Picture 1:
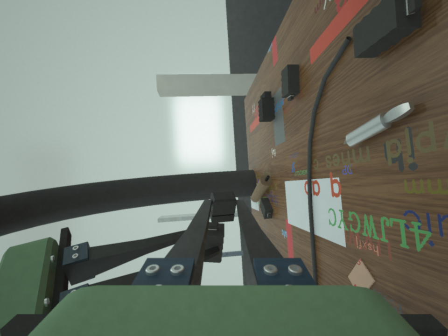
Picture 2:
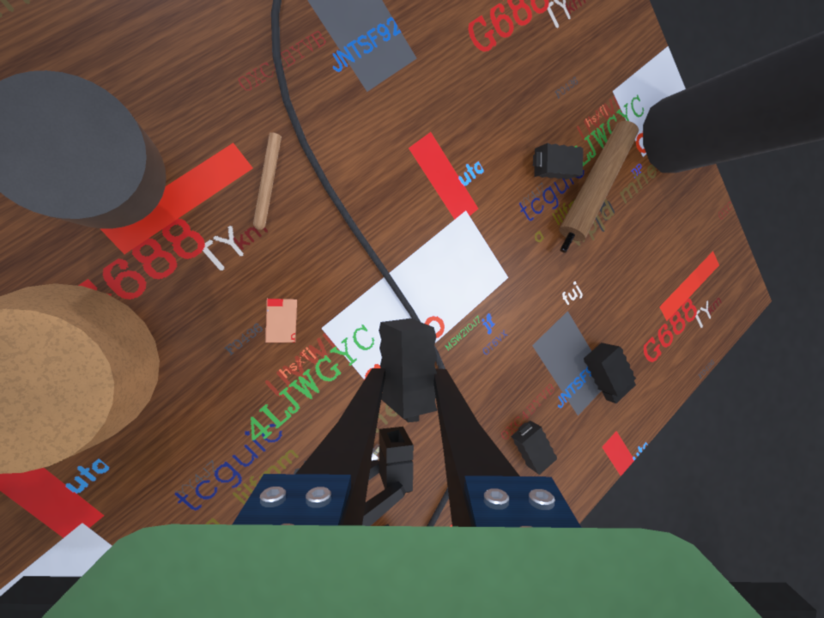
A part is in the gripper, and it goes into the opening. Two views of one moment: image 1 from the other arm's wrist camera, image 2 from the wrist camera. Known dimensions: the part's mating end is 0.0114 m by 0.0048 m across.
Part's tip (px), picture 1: [212, 223]
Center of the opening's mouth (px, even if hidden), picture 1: [221, 217]
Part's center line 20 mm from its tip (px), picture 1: [211, 239]
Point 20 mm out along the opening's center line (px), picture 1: [219, 233]
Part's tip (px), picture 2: [408, 417]
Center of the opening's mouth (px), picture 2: [395, 436]
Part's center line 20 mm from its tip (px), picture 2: [407, 375]
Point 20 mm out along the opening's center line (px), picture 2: [395, 396]
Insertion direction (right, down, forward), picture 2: [-0.01, 0.99, 0.17]
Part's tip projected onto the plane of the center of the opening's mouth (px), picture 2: [408, 442]
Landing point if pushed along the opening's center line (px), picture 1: [213, 214]

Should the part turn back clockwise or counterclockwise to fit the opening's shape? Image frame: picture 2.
clockwise

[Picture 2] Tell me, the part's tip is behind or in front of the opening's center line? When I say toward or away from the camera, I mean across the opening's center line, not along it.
In front

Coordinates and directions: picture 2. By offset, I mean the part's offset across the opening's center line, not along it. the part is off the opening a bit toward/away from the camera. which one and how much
toward, 5 mm

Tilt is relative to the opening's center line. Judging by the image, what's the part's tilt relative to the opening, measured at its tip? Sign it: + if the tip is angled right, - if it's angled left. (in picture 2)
2°

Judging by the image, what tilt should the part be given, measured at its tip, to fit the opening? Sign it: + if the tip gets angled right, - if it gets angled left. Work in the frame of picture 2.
-2°

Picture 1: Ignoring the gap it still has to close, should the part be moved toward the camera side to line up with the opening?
Yes
